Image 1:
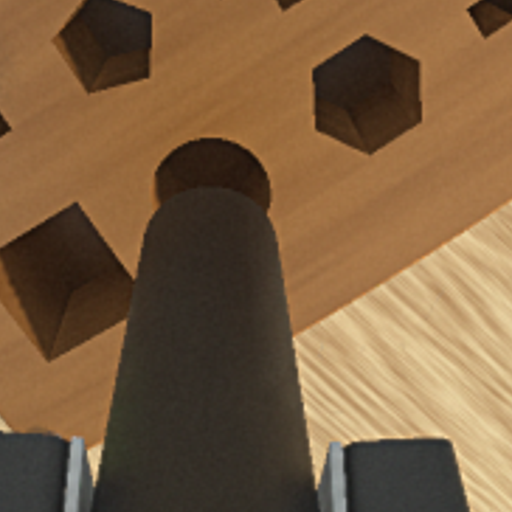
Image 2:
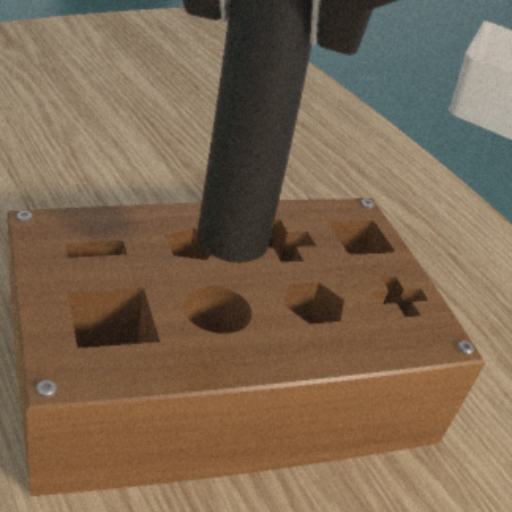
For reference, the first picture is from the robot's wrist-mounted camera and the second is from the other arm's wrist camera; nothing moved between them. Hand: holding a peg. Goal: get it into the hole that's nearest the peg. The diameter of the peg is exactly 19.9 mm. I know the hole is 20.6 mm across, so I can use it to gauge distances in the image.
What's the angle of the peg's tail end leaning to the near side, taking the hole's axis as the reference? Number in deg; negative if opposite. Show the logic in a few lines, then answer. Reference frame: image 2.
Tip at [231, 242]
50 mm back along its center line: [263, 73]
If it were straight, that would be at [262, 73]
The difference has a component of 0.0 px to the near side
At about 1.59 px/mm, that's 0.0 / 1.59 = 0.0 mm
Its tail end leans asin(0.0 / 50) = 0° that way
Answer: 0

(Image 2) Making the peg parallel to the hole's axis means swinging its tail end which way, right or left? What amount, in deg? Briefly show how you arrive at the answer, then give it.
Tip at [231, 242]
50 mm back along its center line: [263, 73]
If it were straight, that would be at [262, 73]
The difference has a component of 0.5 px right
At about 4.25 px/mm, that's 0.5 / 4.25 = 0.1 mm
Its tail end leans asin(0.1 / 50) = 0° that way
Answer: 0°

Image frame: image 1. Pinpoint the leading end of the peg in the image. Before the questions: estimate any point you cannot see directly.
[210, 247]

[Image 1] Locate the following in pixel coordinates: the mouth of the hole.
[210, 195]

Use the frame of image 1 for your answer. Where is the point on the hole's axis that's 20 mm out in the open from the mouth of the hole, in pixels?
[209, 236]

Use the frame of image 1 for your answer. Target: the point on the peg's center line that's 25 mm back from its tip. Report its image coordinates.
[208, 319]

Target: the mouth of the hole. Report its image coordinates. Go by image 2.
[217, 309]

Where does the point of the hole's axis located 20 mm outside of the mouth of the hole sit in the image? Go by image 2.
[228, 255]

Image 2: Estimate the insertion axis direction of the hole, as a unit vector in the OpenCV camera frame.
[-0.03, 0.74, 0.67]

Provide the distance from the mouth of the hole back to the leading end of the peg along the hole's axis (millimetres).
24.4

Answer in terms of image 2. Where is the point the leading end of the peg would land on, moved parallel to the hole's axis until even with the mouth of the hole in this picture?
[218, 309]

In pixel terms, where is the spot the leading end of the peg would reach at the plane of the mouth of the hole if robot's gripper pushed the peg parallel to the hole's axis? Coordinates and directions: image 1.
[211, 195]
